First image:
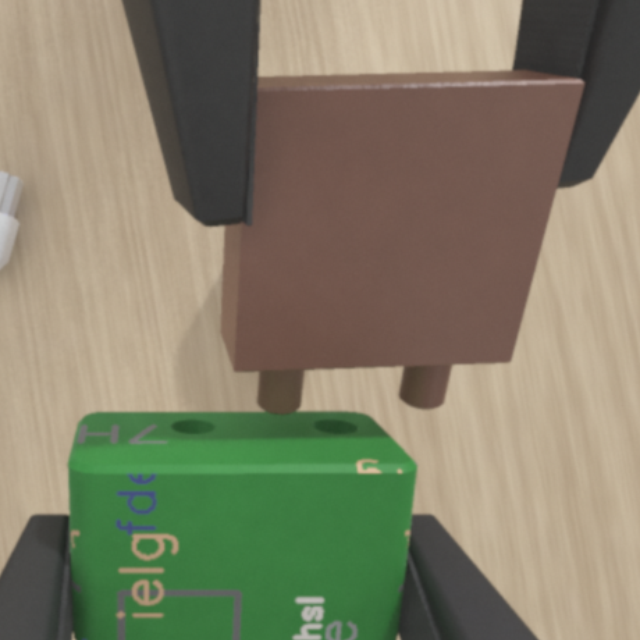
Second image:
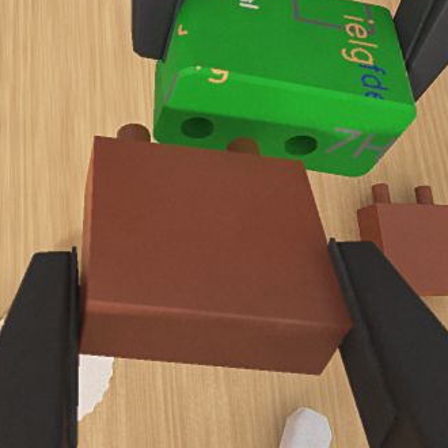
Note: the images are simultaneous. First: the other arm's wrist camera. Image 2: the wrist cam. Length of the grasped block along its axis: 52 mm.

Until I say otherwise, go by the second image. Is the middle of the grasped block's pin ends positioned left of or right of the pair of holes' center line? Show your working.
Tip at [188, 141], pair of holes at [249, 137]
Gap along the axis ≈ 4.4 mm
Pushed straight in, it lands at [188, 126]
Its miss has a component of 61.0 px left
Scale that way ≈ 4.38 px/mm
Offset = 61.0 / 4.38 = 13.9 mm
Answer: left

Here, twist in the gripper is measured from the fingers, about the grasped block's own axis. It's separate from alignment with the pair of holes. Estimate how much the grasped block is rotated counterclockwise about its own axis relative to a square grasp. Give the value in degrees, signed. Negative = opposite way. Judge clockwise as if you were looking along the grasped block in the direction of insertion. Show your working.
Across its tip, its midline runs from [117, 132] to [257, 149]
Square in the fingers, that would run from [116, 142] to [260, 140]
So it's rolled about 10° clockwise
Answer: -10

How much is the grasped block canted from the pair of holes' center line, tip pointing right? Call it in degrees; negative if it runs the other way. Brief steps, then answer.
Tip at [188, 141]
50 mm back along its center line: [210, 331]
If it were straight, that would be at [188, 359]
The difference has a component of 24.1 px right
At about 5.7 px/mm, that's 24.1 / 5.7 = 4.2 mm
Its rear end leans asin(4.2 / 50) = 5° that way, so its tip points left
Answer: -5

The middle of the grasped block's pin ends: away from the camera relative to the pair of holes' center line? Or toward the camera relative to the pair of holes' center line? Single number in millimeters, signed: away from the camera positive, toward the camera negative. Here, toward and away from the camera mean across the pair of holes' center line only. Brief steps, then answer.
The second image: tip at [188, 141], pair of holes at [249, 137]
The first image: tip at [349, 403], pair of holes at [263, 426]
Let g be the gap along the axis, d the offset away from the second image's camera, and s the offset to the right in the second image
s ≈ -13.9 mm
In the second image it looks 0.0 mm out along the axis: 0.79 g + 0.61 d + 0.03 s = 0.0
In the first image it looks 14.5 mm across the axis (right is positive): -0.49 d - 0.87 s = 14.5
Solving: g = 4.3 mm, d = -4.9 mm
Answer: -4.9

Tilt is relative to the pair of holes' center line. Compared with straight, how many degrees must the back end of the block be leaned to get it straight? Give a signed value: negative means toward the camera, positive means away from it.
+12°

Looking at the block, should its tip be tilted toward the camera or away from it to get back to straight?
toward

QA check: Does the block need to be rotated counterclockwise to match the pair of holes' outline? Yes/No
No

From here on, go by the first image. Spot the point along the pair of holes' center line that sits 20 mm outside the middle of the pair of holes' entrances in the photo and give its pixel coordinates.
[269, 314]

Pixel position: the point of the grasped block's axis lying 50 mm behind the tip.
[394, 93]

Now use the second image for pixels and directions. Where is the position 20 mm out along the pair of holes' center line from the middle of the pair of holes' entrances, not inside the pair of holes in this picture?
[254, 210]

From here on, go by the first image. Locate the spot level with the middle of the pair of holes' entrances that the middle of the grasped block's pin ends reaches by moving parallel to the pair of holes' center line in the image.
[347, 426]

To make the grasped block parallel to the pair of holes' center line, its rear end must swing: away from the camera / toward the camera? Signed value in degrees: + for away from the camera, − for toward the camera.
+12
